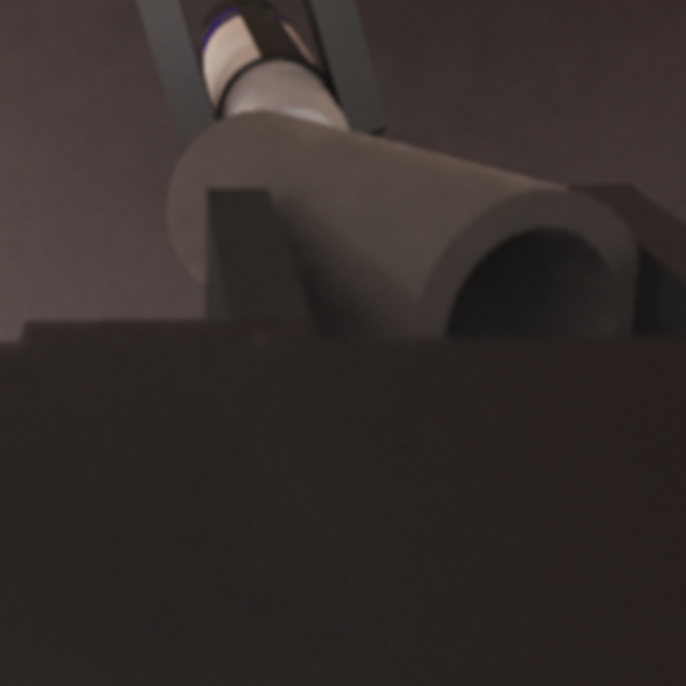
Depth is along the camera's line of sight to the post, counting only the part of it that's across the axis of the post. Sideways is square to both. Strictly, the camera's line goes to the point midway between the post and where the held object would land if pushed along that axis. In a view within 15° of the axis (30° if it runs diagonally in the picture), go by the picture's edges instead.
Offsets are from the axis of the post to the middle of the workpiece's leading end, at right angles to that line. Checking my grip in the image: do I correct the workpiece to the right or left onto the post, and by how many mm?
Right, 6.0 mm

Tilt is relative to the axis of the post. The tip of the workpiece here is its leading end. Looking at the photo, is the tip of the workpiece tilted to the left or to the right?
To the left.
